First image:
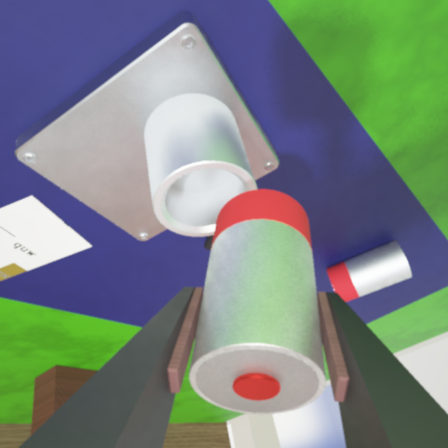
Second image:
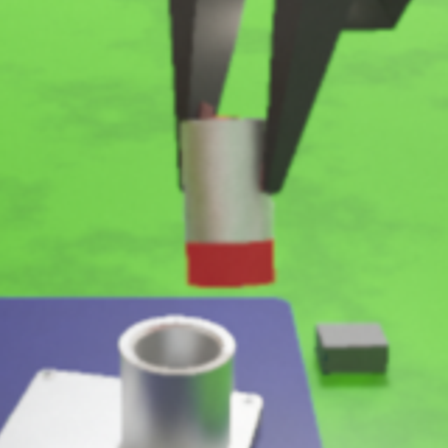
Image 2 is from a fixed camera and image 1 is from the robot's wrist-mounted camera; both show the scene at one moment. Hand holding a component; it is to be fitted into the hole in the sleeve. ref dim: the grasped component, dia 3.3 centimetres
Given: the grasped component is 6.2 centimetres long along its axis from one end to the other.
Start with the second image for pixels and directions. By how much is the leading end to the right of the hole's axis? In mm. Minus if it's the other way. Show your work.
Leading end at [231, 284], hole at [176, 344]
Gap along the axis ≈ 26.4 mm
Pushed straight in, it lands at [229, 347]
Its miss has a component of 52.8 px to the right
Scale that way ≈ 2.65 px/mm
Offset = 52.8 / 2.65 = 19.9 mm
Answer: 19.9

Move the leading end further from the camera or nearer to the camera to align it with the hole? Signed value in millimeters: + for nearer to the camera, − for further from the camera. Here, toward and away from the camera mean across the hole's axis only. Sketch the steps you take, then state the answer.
The second image: leading end at [231, 284], hole at [176, 344]
The first image: leading end at [262, 229], hole at [206, 203]
Let g be the gap along the axis, d the offset away from the second image's camera, and s the offset to the right in the second image
s ≈ 20.0 mm
In the second image it looks 22.3 mm out along the axis: 0.88 g + 0.48 d - 0.01 s = 22.3
In the first image it looks 12.7 mm out along the axis: 0.74 g - 0.56 d - 0.38 s = 12.7
Solving: g = 26.3 mm, d = -1.4 mm
Answer: -1.4

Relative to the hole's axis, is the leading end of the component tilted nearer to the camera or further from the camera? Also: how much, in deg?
21 degrees nearer

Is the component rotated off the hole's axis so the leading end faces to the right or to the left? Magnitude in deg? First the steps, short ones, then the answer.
Leading end at [231, 284]
50 mm back along its center line: [225, 149]
If it were straight, that would be at [234, 158]
The difference has a component of 7.7 px to the left
At about 2.74 px/mm, that's 7.7 / 2.74 = 2.8 mm
Its tail end leans asin(2.8 / 50) = 3° that way, so its leading end points to the right
Answer: 3 degrees right
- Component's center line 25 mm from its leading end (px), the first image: [260, 279]
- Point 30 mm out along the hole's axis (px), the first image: [219, 263]
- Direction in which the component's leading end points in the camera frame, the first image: [0.07, -0.71, 0.70]
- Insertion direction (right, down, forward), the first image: [-0.21, -0.84, 0.51]
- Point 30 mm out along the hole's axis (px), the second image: [177, 272]
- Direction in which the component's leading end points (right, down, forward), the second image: [0.04, 1.00, -0.04]
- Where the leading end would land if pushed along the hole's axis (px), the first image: [246, 177]

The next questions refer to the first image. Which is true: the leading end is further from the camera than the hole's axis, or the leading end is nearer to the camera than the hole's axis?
Nearer

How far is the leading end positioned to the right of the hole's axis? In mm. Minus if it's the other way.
18.0

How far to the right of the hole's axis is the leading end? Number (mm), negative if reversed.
18.0
